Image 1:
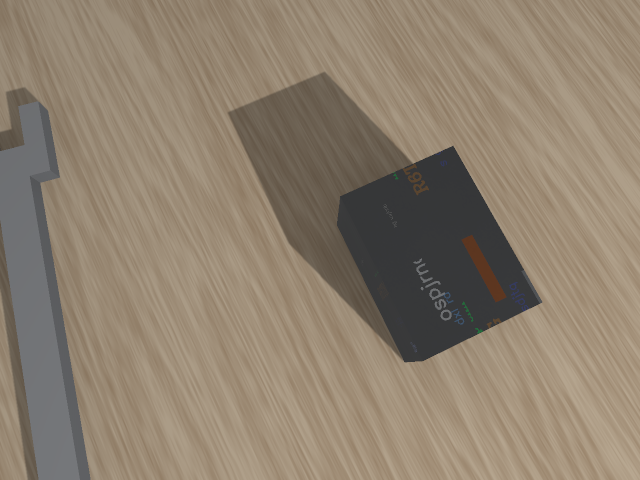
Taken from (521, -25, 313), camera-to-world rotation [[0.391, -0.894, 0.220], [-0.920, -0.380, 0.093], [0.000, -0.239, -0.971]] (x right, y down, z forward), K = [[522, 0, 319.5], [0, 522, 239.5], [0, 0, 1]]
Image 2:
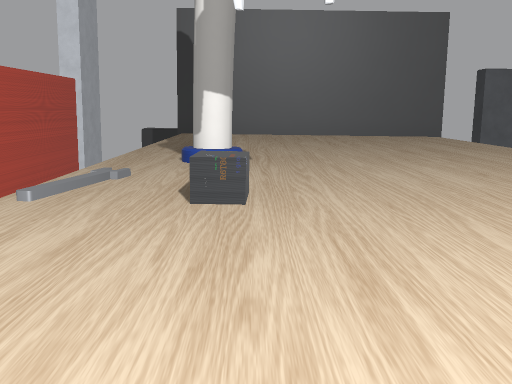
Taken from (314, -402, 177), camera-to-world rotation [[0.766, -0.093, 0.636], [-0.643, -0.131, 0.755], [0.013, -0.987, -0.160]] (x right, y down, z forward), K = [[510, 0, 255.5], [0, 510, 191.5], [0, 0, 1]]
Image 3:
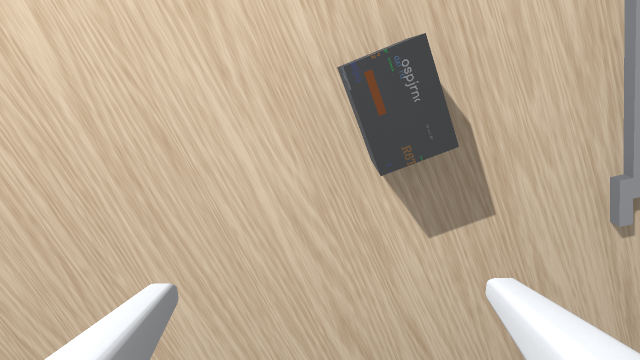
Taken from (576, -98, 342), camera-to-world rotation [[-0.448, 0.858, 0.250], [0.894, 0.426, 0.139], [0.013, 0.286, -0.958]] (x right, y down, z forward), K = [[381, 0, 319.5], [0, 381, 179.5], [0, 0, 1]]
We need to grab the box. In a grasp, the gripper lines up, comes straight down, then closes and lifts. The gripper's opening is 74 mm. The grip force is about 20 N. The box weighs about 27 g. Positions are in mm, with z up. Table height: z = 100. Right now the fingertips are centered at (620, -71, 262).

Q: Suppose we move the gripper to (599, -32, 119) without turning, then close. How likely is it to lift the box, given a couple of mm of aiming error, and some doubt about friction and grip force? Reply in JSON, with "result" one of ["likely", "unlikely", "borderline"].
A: {"result": "unlikely"}

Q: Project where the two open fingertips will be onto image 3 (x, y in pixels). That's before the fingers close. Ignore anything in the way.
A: (334, 155) and (457, 153)

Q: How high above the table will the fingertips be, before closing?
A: 19 mm
